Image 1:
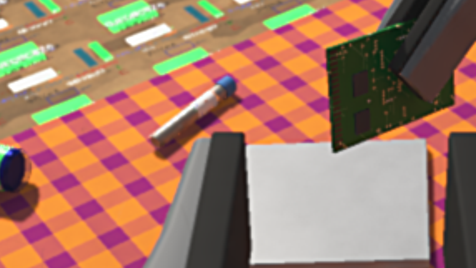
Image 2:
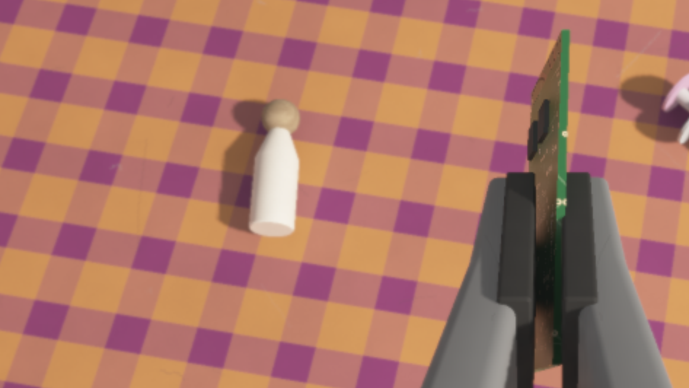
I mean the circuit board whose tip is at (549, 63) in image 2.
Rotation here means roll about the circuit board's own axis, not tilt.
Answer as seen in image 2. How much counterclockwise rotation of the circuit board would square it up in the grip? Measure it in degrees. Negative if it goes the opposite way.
9.9
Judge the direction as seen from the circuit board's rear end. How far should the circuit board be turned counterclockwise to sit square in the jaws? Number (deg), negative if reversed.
9.9
